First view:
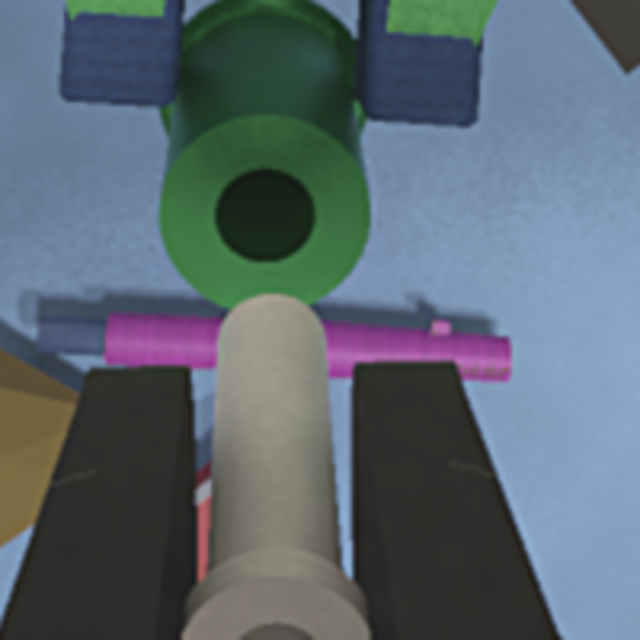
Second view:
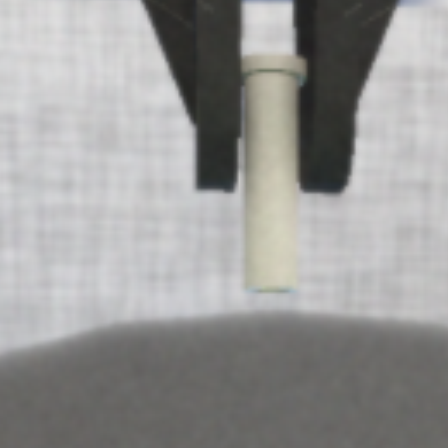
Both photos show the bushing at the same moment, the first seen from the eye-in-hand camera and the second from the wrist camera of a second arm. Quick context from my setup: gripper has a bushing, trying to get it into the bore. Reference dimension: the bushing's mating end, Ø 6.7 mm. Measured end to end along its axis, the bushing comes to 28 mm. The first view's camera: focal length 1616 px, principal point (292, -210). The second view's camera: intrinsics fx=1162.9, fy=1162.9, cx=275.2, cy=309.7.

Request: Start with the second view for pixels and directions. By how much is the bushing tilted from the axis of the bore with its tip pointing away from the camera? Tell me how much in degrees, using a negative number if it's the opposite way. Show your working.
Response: Tip at (270, 290)
20 mm back along its center line: (270, 128)
If it were straight, that would be at (270, 128)
The difference has a component of 0.0 px farther from the camera
At about 2.12 px/mm, that's 0.0 / 2.12 = 0.0 mm
Its rear end leans asin(0.0 / 20) = 0° that way
=> 0
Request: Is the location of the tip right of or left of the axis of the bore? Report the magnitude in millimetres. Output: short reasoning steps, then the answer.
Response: Tip at (270, 290), bore at (275, 388)
Gap along the axis ≈ 11.9 mm
Pushed straight in, it lands at (270, 389)
Its miss has a component of 4.8 px left
Scale that way ≈ 8.46 px/mm
Offset = 4.8 / 8.46 = 0.6 mm
=> left, 0.6 mm
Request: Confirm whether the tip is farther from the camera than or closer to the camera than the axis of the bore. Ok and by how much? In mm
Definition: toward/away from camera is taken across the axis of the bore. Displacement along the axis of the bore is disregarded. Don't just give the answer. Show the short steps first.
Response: The second view: tip at (270, 290), bore at (275, 388)
The first view: tip at (271, 344), bore at (265, 216)
Let g be the gap along the axis, d the offset away from the second view's camera, and s the offset to the right in the second view
s ≈ -0.6 mm
In the second view it looks 11.7 mm out along the axis: 1.0 g - 0.04 d = 11.7
In the first view it looks 7.7 mm out along the axis: 0.43 g + 0.9 d - 0.07 s = 7.7
Solving: g = 11.8 mm, d = 2.9 mm
=> farther, 2.9 mm
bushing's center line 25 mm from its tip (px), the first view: (275, 620)
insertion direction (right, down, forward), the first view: [-0.02, -0.18, 0.98]
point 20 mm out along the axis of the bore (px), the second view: (275, 219)
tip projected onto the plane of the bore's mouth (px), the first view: (270, 255)
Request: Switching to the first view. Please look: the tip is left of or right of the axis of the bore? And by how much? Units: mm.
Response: right, 0.3 mm
